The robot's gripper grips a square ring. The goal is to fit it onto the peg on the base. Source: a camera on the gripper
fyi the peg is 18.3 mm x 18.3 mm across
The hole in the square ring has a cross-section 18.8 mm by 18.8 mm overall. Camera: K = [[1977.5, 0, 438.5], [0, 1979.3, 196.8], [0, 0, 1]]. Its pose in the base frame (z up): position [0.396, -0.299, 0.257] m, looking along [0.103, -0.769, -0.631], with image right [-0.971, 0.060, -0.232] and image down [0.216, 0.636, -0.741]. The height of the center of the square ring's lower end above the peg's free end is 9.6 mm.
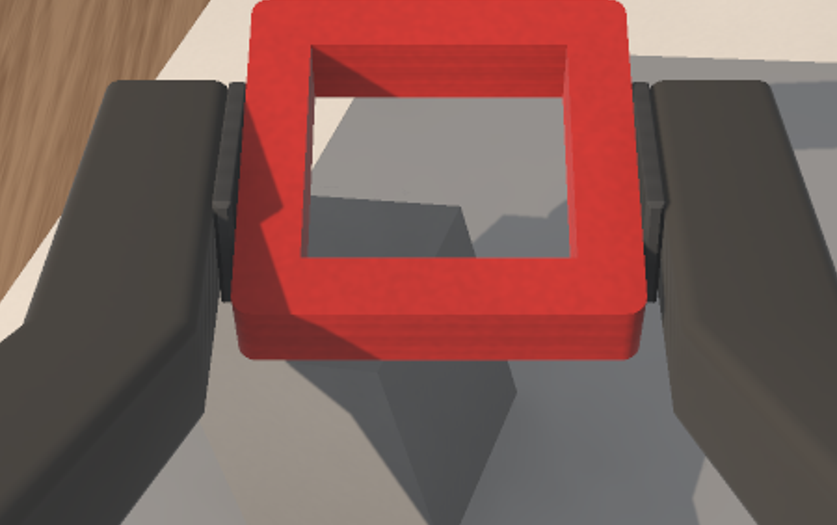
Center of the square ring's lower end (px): (438, 198)
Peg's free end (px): (315, 276)
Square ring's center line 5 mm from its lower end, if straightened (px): (422, 147)
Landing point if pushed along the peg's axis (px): (468, 291)
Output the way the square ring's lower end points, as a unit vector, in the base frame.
[0.21, -0.25, -0.94]
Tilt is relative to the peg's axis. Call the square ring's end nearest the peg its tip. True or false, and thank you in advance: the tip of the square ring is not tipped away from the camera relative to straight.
False
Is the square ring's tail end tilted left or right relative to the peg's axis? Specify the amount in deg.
9° right
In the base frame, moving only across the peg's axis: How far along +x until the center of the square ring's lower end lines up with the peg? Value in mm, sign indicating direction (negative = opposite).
+12.0
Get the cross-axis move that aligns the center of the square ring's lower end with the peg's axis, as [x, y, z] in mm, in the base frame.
[12.0, -5.5, 0.0]
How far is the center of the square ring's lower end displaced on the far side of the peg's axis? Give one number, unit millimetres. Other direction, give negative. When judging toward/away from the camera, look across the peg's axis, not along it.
-7.6
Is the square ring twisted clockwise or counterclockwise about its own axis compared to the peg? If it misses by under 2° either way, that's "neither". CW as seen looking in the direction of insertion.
Counterclockwise
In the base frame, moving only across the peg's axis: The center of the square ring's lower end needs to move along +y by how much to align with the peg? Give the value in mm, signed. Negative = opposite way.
-5.5
